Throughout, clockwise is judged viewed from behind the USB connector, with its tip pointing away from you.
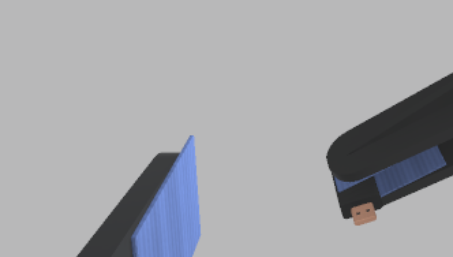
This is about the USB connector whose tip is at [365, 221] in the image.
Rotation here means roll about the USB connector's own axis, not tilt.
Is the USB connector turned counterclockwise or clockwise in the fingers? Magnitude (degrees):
counterclockwise, 13°
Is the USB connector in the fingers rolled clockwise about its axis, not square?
no
